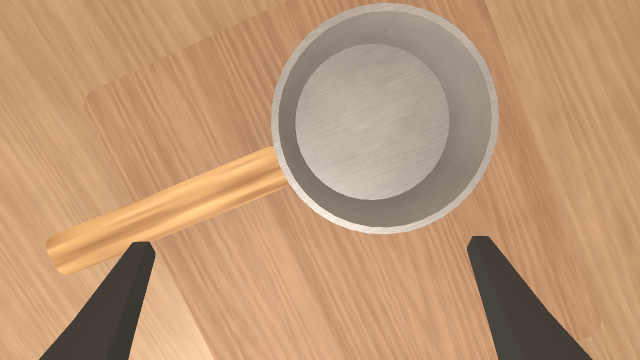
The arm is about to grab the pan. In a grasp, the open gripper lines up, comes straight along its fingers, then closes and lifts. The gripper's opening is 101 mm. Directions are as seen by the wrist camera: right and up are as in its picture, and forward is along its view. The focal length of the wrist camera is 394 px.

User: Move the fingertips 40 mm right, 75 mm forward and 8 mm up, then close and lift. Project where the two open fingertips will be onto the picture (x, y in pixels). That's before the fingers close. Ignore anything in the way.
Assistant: [293, 206] and [491, 203]

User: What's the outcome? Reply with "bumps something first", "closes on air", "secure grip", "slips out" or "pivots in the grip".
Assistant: slips out
